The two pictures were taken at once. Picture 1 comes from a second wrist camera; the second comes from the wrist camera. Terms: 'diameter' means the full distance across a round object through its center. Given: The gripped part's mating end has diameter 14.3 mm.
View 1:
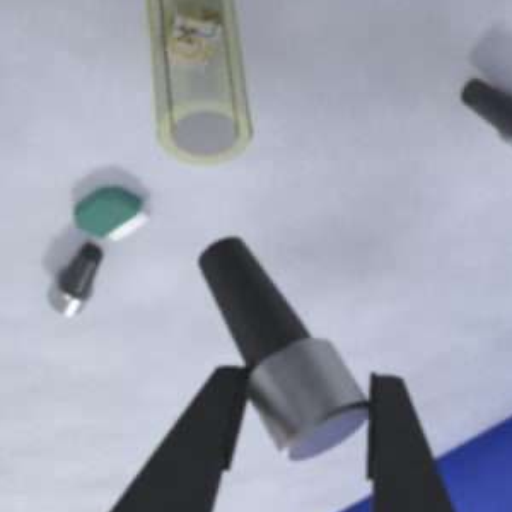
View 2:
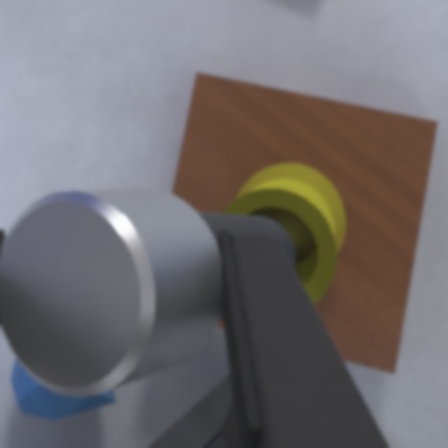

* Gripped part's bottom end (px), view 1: [221, 254]
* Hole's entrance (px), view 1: [205, 134]
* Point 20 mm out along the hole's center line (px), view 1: [213, 209]
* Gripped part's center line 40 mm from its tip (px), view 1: [312, 408]
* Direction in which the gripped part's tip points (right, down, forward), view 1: [-0.49, -0.81, 0.31]
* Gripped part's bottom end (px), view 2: [259, 256]
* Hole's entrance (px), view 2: [273, 251]
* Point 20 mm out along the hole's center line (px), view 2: [266, 265]
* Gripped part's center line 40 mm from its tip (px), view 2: [100, 285]
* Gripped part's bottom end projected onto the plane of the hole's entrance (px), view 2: [270, 237]
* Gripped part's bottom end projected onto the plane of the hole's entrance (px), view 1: [208, 141]

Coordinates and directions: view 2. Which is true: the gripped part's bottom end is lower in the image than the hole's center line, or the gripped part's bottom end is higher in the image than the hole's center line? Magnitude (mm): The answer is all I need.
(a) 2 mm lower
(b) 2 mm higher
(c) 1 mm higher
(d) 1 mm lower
b

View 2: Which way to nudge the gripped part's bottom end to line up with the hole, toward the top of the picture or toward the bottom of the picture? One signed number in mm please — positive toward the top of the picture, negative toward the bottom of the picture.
-2

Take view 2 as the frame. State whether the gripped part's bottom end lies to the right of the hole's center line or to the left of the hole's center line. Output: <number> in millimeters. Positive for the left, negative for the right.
0

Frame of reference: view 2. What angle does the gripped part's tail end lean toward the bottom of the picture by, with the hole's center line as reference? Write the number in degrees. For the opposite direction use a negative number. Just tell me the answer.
-1
